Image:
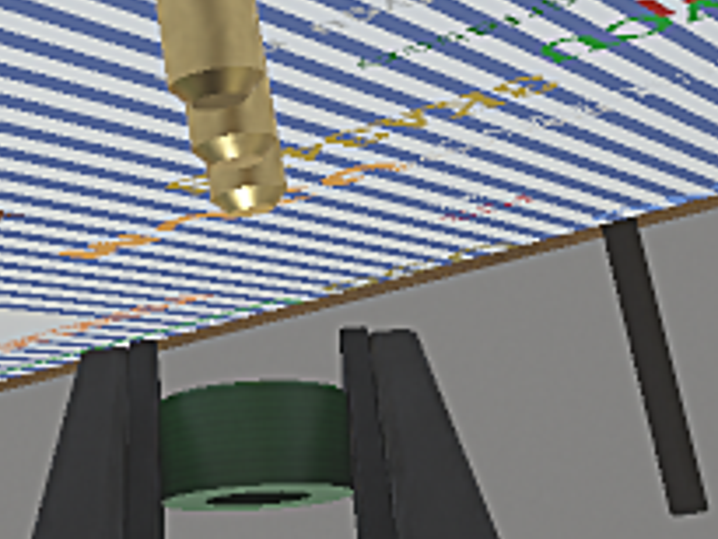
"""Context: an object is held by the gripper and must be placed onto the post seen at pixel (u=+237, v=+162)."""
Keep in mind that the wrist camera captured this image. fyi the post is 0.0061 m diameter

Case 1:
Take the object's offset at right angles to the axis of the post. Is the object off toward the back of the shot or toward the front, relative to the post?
Toward the back
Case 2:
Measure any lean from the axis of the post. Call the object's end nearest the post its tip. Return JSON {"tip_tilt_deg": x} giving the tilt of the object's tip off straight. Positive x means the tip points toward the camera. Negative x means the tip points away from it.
{"tip_tilt_deg": -3}
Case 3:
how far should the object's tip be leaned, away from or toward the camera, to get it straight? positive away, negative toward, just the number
-3°
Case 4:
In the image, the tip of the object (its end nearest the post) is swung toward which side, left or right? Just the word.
right
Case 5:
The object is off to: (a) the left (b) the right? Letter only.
a
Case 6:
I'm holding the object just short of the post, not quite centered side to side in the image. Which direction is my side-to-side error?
Leftward.
